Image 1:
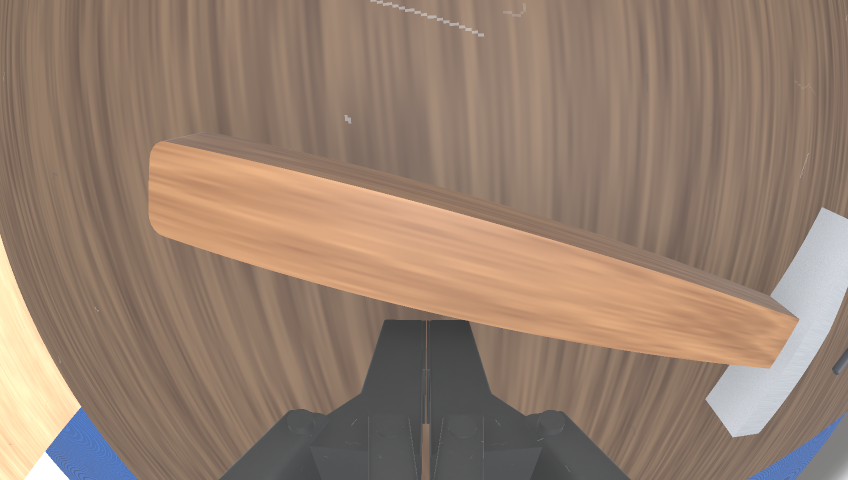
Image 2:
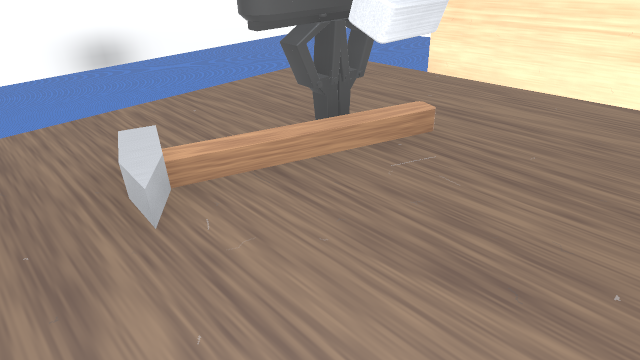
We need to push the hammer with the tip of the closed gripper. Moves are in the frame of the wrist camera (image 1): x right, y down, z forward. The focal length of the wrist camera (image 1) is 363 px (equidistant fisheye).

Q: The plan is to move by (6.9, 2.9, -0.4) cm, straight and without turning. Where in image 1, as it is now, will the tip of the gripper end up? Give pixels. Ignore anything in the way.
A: (649, 423)

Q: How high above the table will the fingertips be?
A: 2.2 cm

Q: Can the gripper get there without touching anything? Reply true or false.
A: true
